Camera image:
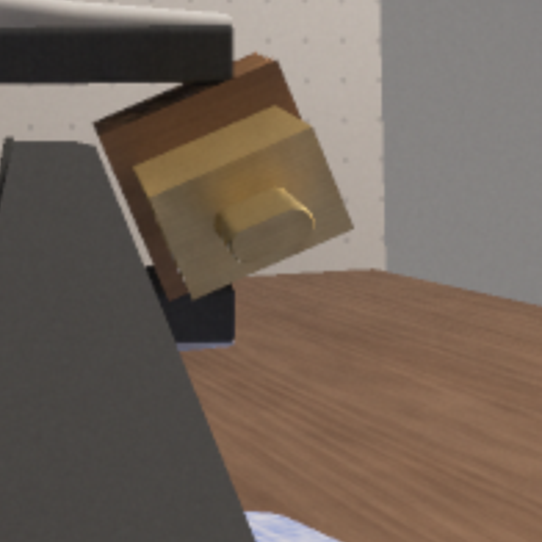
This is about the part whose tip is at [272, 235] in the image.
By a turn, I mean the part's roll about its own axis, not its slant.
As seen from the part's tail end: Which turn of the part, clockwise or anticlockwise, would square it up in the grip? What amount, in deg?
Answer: Anticlockwise, 22°
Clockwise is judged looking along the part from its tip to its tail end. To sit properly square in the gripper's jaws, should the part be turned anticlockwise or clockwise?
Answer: Clockwise
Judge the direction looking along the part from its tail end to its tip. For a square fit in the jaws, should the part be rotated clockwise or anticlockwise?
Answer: Anticlockwise
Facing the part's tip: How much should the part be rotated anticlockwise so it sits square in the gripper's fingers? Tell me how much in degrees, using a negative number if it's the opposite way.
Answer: -22
